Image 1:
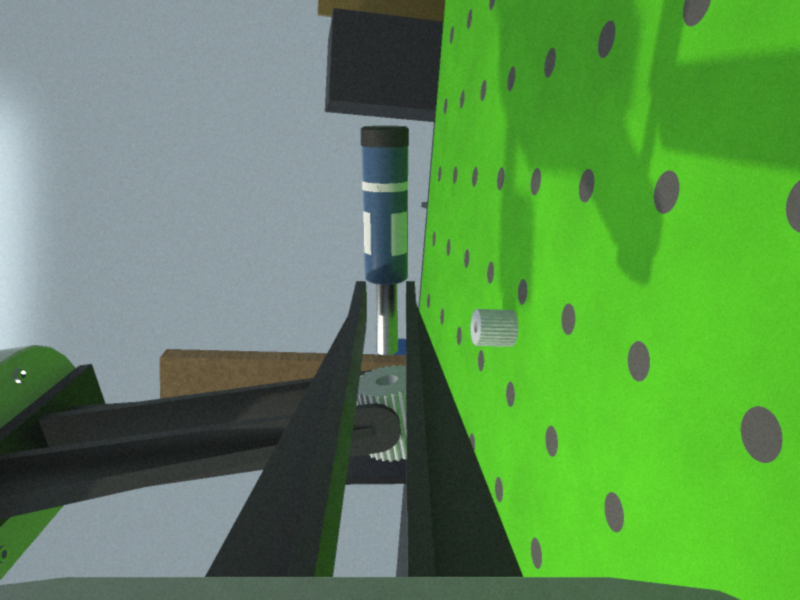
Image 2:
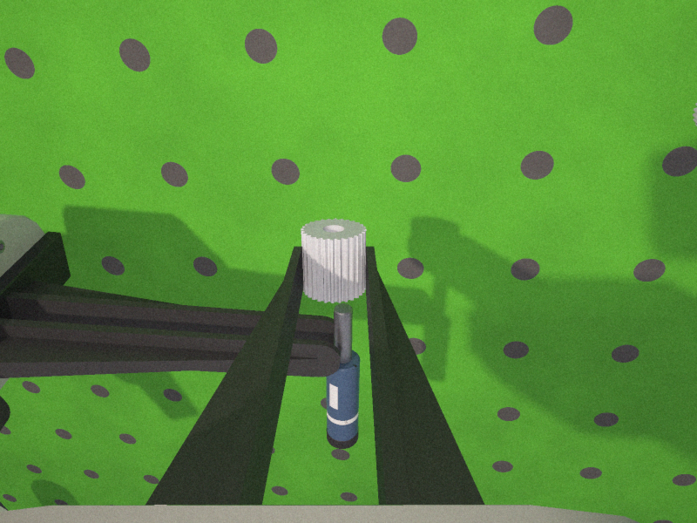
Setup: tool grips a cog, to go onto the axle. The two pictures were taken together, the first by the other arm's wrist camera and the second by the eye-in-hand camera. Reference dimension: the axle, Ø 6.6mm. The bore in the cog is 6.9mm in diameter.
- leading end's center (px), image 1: (386, 380)
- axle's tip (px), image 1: (386, 351)
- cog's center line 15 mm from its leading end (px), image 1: (394, 424)
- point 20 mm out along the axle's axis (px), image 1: (387, 410)
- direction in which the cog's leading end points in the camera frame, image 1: [-0.16, -0.94, -0.30]
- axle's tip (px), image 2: (343, 308)
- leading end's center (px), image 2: (334, 288)
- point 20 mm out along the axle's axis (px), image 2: (343, 258)
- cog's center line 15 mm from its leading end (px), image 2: (333, 247)
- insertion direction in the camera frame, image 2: [-0.01, 0.85, 0.52]
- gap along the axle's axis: 8.1 mm
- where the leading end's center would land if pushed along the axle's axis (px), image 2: (334, 308)
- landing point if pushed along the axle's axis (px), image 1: (386, 355)
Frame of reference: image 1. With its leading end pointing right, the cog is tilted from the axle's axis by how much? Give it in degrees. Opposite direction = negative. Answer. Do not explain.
-9.0
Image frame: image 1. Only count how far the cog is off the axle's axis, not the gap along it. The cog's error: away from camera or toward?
Toward the camera.
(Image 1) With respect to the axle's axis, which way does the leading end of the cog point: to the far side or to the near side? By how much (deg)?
0.9° to the far side
